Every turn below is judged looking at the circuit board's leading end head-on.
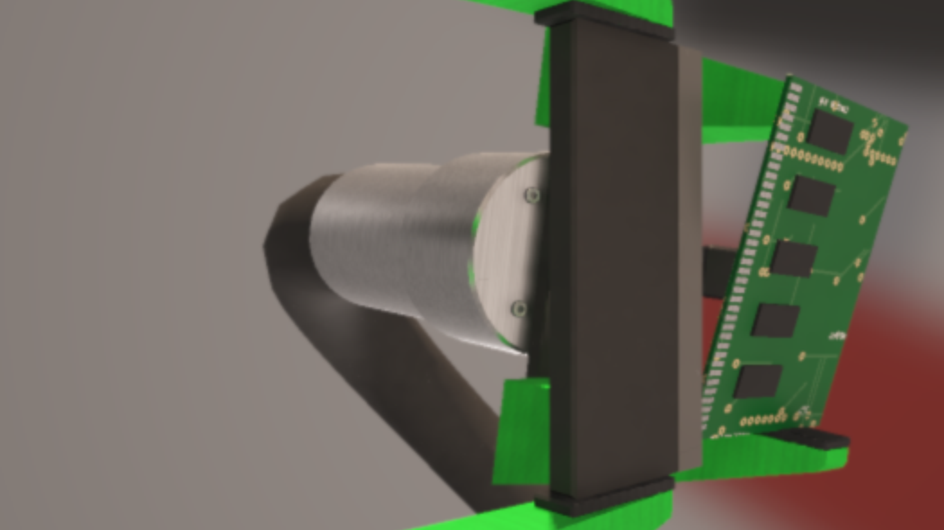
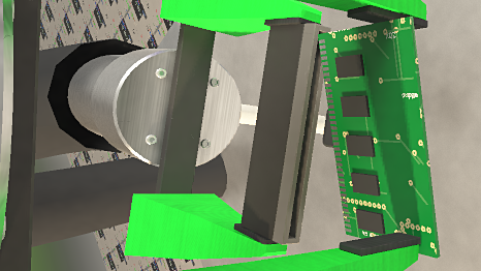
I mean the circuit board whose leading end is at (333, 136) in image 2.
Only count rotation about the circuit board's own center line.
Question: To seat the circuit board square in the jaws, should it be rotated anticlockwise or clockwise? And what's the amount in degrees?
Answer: 11.9 degrees anticlockwise
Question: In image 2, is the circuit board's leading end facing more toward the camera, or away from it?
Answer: away
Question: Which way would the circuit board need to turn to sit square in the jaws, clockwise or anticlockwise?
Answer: anticlockwise
